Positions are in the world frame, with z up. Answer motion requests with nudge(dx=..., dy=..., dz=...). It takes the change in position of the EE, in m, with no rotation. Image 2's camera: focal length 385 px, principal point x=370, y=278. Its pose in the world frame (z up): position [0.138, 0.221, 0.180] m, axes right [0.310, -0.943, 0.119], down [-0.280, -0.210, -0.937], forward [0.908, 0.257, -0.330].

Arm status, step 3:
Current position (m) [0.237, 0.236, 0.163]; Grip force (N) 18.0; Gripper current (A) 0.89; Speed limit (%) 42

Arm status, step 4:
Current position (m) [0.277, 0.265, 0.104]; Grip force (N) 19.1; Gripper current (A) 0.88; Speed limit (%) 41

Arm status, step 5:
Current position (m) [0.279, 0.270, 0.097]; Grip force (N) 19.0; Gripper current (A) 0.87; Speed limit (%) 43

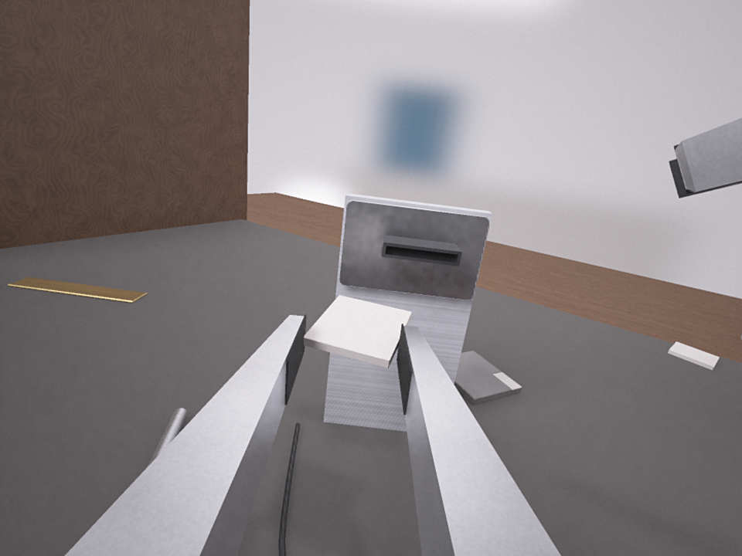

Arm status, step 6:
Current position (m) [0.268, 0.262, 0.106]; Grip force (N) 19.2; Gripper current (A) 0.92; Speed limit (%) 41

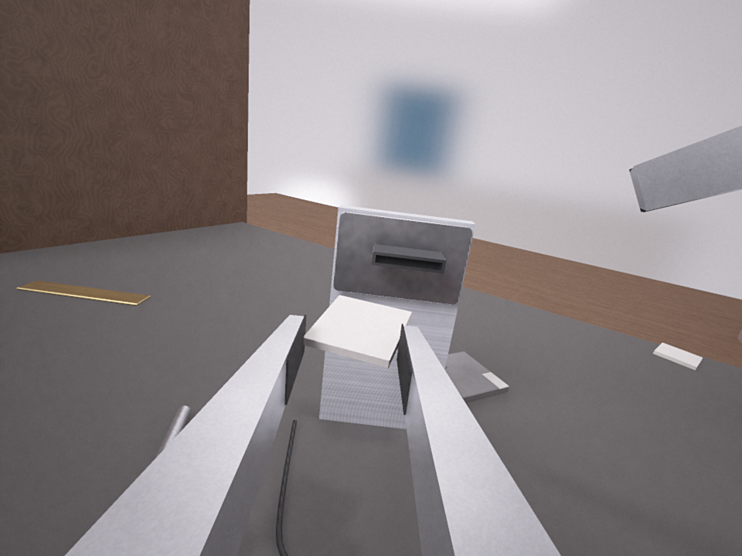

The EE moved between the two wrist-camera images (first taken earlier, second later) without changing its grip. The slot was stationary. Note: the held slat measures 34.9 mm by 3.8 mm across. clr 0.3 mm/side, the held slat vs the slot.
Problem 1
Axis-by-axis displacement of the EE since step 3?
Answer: [0.031, 0.026, -0.057]
